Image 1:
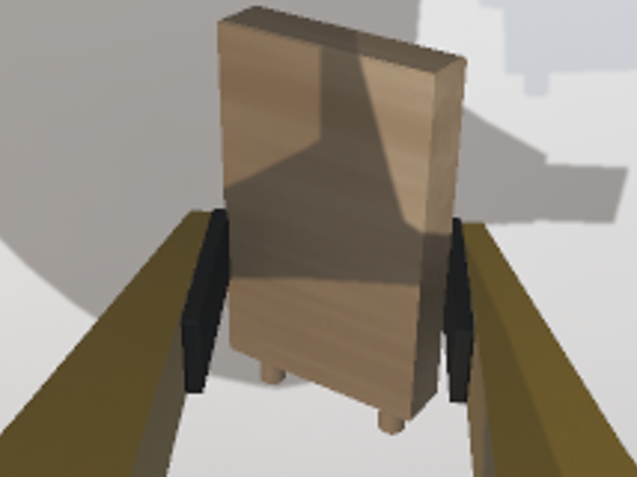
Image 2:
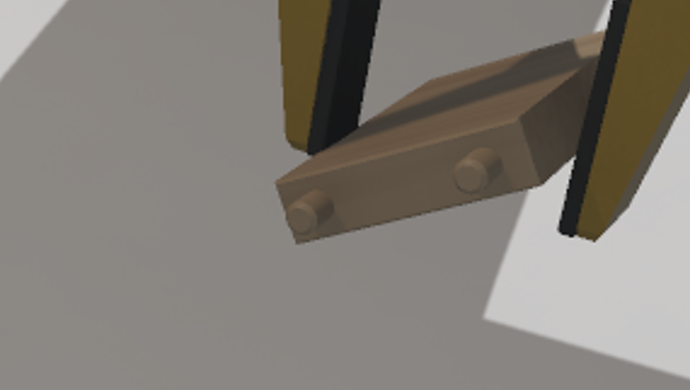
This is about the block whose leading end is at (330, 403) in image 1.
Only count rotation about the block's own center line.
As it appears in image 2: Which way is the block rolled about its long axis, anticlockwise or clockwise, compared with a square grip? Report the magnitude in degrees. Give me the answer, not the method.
31° anticlockwise

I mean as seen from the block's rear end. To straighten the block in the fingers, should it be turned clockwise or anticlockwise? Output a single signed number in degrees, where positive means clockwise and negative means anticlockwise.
-31

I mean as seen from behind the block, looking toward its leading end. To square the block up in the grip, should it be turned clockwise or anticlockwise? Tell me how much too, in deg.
31° anticlockwise
